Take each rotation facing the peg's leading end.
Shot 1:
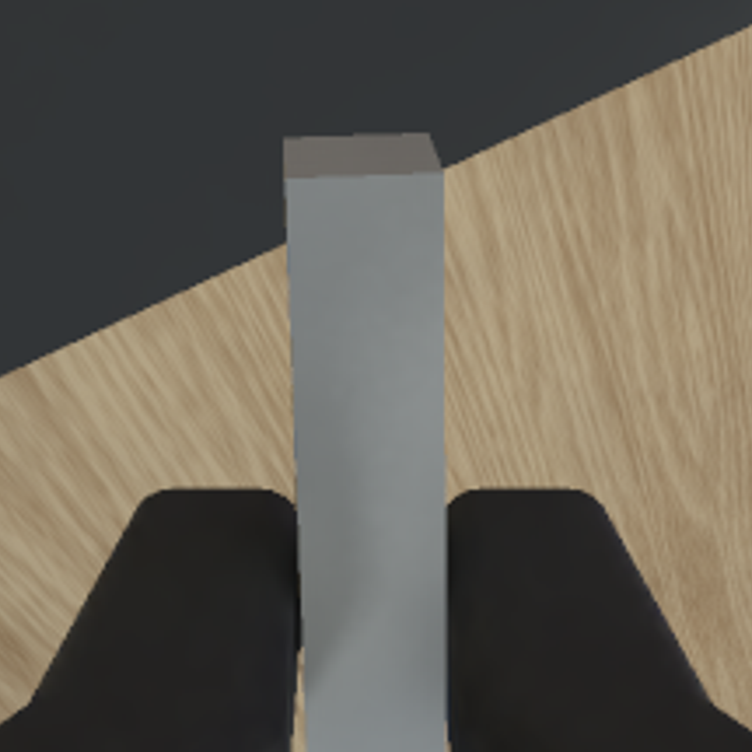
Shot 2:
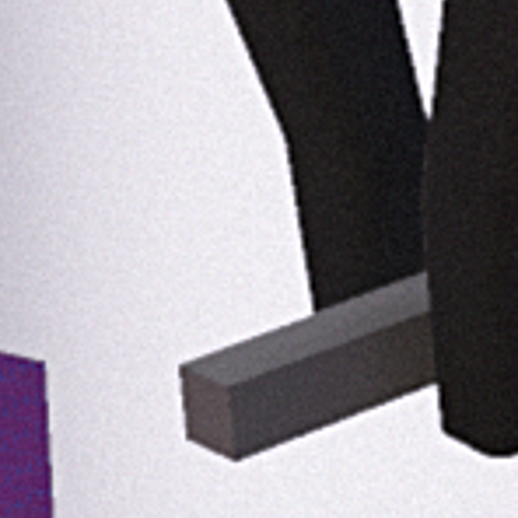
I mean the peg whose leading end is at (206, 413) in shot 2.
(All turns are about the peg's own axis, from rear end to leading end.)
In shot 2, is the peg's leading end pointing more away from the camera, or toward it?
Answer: Toward
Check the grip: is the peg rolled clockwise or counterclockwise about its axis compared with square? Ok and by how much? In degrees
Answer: Counterclockwise, 3.7°
